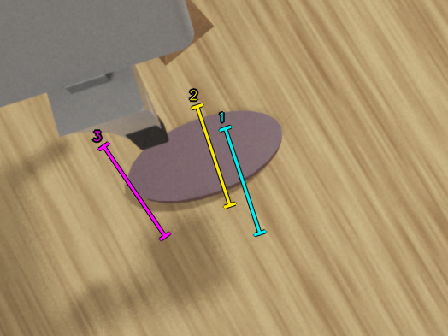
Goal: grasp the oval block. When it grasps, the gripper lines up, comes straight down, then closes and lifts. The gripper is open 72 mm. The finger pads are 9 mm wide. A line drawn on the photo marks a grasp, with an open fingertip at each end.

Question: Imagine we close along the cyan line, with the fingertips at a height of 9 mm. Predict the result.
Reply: A finger hits the oval block on the way in.
